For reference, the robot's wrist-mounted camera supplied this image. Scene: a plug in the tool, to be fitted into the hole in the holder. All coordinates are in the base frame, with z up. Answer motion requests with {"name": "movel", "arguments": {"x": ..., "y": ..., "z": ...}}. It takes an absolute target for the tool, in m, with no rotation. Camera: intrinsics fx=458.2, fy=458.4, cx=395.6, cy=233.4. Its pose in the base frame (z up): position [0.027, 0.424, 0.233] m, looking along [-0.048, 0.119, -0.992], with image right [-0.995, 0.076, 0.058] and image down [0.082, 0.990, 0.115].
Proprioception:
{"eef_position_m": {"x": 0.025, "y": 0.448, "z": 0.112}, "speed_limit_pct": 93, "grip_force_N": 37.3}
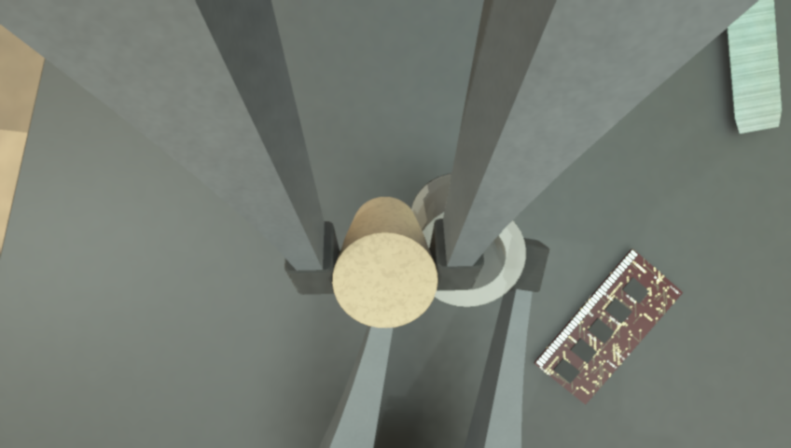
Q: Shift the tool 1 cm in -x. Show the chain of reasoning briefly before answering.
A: Now at {"x": 0.025, "y": 0.448, "z": 0.112}
Move by {"x": -0.010, "y": 0.000, "z": 0.000}
x: 0.025 - 0.010 = 0.015
y: 0.448 + 0.000 = 0.448
z: 0.112 + 0.000 = 0.112
=> {"name": "movel", "arguments": {"x": 0.015, "y": 0.448, "z": 0.112}}

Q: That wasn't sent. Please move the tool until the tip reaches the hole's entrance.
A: {"name": "movel", "arguments": {"x": -0.002, "y": 0.461, "z": 0.108}}
